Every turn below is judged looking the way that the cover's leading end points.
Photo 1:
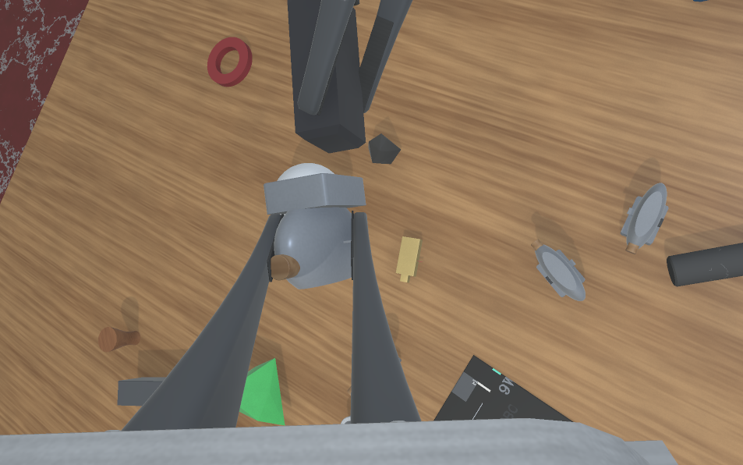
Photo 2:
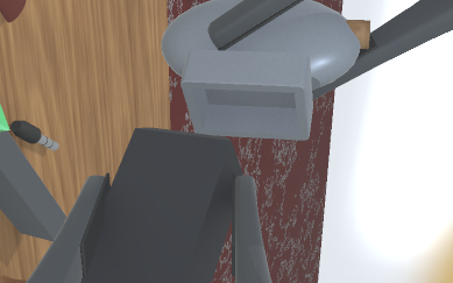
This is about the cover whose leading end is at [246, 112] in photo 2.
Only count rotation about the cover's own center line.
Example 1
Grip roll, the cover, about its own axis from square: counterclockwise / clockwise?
counterclockwise
